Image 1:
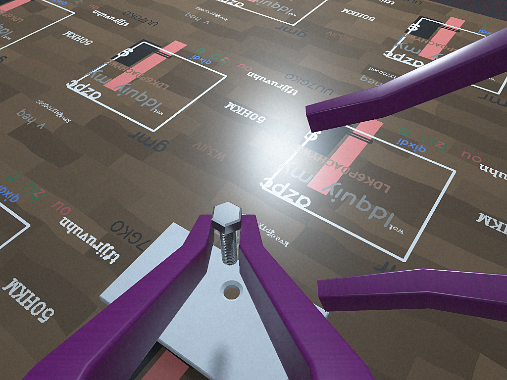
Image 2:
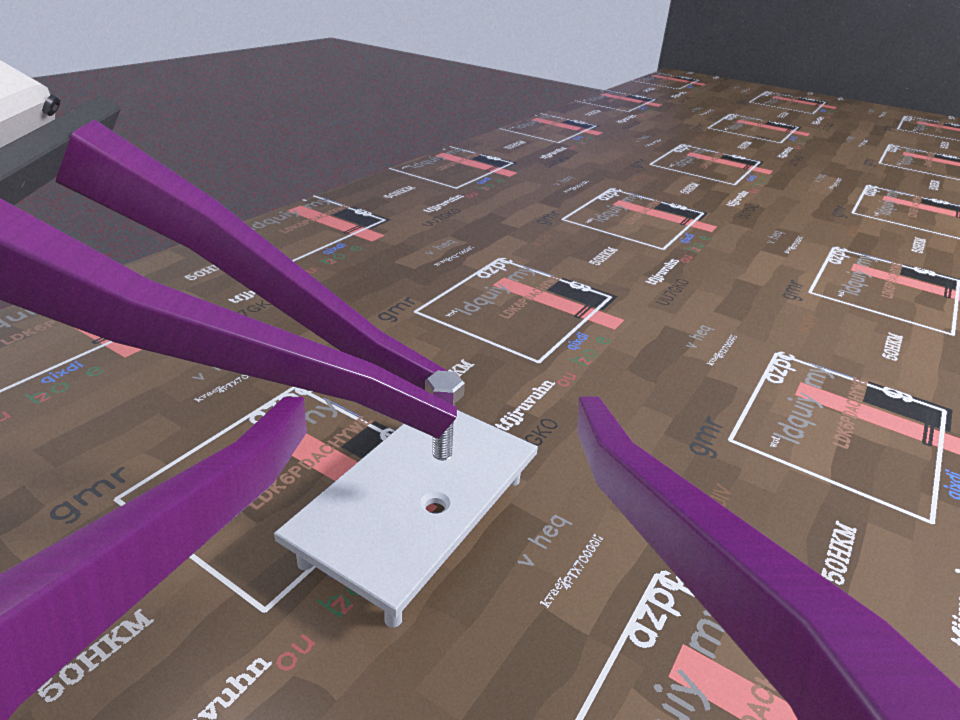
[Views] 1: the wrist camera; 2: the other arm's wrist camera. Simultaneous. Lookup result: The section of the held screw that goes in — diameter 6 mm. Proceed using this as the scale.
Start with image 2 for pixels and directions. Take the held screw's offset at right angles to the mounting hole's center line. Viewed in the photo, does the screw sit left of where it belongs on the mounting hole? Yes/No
No
